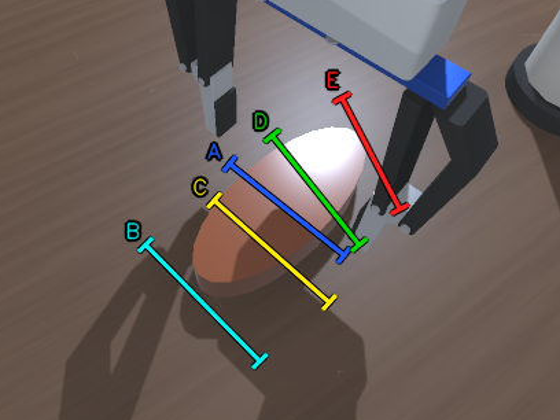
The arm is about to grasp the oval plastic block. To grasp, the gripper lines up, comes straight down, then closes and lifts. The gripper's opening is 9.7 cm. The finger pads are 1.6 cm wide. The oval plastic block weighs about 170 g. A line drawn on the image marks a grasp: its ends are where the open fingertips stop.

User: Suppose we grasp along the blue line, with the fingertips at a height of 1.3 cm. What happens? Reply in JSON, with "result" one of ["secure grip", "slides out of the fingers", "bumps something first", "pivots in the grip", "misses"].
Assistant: {"result": "secure grip"}
